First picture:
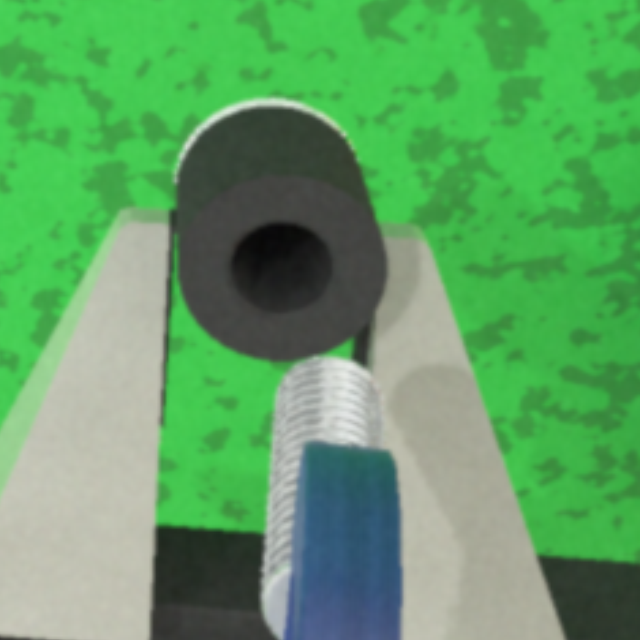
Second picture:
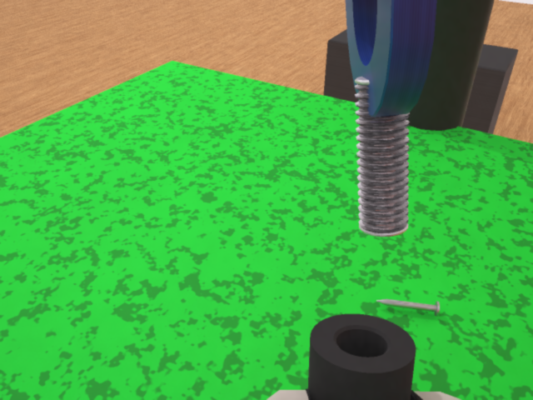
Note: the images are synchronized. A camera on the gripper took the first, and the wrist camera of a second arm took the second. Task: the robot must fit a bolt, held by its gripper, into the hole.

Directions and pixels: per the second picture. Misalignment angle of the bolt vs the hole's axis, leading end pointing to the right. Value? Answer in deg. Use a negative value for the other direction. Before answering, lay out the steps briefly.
Leading end at (383, 227)
30 mm back along its center line: (381, 75)
If it were straight, that would be at (396, 74)
The difference has a component of 14.8 px to the left
At about 5.65 px/mm, that's 14.8 / 5.65 = 2.6 mm
Its rear end leans asin(2.6 / 30) = 5° that way, so its leading end points to the right
Answer: 5
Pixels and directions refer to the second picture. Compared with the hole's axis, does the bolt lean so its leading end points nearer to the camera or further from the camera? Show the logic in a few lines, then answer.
If it were straight, the bolt would be seen about 70° from end-on
It's seen about 66° from end-on
Its rear end leans 70 - 66 = 4° nearer to the camera, so its leading end points further from the camera
Answer: further
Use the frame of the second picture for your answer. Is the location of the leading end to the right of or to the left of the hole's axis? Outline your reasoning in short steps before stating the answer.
Leading end at (383, 227), hole at (361, 340)
Gap along the axis ≈ 26.3 mm
Pushed straight in, it lands at (373, 340)
Its miss has a component of 11.7 px to the right
Scale that way ≈ 4.71 px/mm
Offset = 11.7 / 4.71 = 2.5 mm
Answer: right
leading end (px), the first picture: (329, 398)
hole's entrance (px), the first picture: (281, 270)
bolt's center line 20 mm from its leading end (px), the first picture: (327, 532)
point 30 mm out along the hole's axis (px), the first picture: (305, 415)
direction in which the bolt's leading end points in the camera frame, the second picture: [0.10, 0.93, 0.35]
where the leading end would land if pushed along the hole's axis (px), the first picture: (304, 273)
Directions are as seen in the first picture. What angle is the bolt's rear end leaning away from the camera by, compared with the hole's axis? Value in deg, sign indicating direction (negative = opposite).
1
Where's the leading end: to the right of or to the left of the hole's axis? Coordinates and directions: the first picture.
right
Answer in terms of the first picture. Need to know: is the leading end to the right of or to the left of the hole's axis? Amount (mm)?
2.4 mm right
